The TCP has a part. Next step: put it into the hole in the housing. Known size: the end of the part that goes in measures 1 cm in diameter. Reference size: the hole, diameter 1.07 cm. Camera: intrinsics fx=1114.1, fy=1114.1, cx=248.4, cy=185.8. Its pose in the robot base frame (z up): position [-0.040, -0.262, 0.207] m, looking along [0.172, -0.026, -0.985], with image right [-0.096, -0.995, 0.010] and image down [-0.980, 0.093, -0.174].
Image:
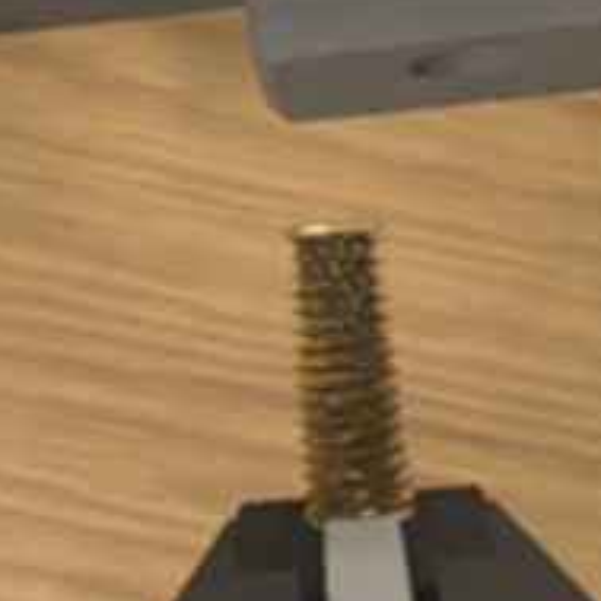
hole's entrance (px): (469, 62)
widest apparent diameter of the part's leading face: 106 px
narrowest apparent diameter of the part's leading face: 4 px

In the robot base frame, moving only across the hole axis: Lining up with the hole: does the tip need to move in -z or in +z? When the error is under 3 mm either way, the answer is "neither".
+z

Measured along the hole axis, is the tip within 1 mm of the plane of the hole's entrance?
no

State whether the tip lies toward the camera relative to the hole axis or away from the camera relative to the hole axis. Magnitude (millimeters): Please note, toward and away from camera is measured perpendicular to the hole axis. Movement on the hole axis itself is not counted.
away, 5.4 mm

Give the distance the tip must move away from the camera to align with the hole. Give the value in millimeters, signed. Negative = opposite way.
-5.4
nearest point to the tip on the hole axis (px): (486, 201)
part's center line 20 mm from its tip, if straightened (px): (355, 451)

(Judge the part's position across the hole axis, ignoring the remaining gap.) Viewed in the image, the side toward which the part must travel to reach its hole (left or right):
Right

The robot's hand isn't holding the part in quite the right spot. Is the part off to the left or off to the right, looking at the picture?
It's off to the left.
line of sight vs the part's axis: 87.8 degrees

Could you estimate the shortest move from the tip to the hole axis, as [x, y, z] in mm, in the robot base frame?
[-0.3, -12.5, 7.5]

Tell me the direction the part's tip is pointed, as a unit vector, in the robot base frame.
[1.00, 0.00, 0.09]
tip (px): (331, 225)
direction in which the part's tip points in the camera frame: [-0.09, -0.99, 0.08]

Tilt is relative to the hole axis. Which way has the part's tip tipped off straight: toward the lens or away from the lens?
Toward the lens, by 3.3°.

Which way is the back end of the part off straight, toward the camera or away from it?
Away from the camera, by 3.3°.
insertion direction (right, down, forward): [-0.10, -0.99, 0.14]

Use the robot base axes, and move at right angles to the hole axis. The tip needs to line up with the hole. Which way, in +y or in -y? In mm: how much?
-y, 12.5 mm
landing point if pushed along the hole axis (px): (317, 94)
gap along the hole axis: 12.1 mm
